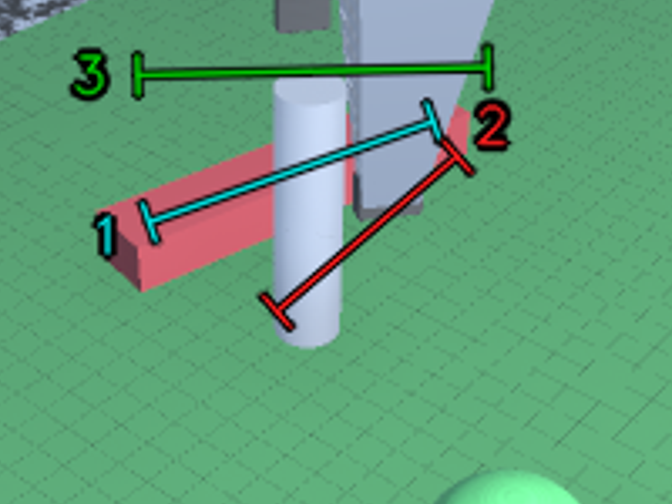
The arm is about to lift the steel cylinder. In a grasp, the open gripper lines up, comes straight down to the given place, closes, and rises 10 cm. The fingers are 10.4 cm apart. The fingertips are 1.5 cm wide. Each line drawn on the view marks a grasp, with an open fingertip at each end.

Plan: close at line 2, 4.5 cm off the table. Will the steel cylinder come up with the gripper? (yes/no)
no
